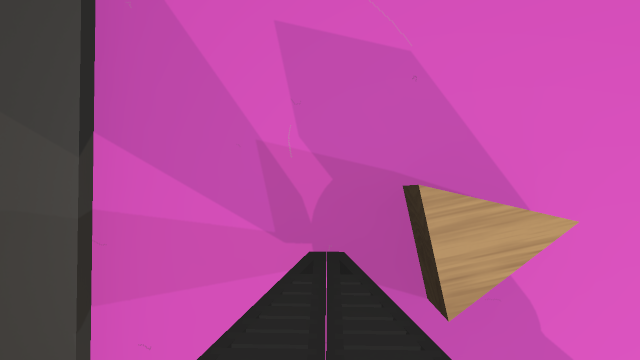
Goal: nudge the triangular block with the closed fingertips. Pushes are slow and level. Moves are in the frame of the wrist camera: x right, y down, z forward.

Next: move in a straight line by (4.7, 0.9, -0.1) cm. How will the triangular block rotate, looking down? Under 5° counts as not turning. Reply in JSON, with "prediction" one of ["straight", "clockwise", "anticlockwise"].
{"prediction": "anticlockwise"}

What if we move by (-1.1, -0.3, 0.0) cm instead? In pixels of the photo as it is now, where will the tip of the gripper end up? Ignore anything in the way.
(285, 253)
